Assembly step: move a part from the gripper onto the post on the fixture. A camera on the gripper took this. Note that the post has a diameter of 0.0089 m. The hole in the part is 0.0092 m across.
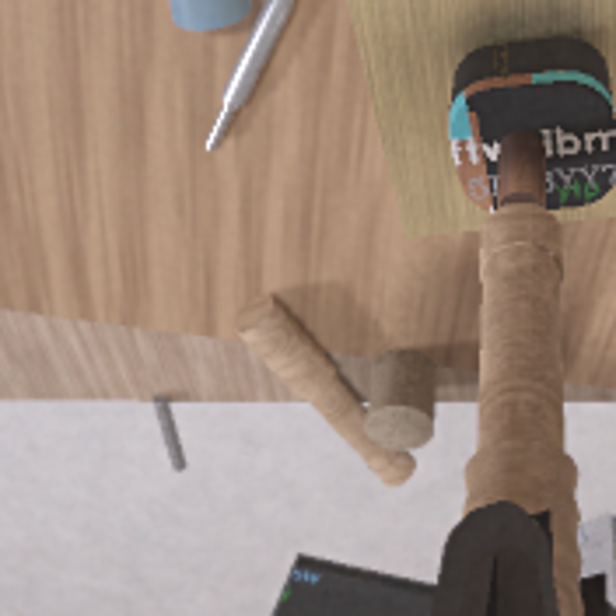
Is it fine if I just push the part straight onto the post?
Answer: Yes. It's lined up and straight, so slide it straight on.
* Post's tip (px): (521, 211)
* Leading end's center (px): (521, 233)
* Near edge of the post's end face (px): (521, 191)
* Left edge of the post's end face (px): (497, 211)
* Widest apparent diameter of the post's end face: 50 px
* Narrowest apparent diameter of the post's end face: 39 px
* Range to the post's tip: 19.5 cm
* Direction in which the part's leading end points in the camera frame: [0.01, -0.71, 0.70]
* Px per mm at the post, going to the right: 5.6
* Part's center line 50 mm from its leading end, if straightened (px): (521, 459)
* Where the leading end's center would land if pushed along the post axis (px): (521, 211)
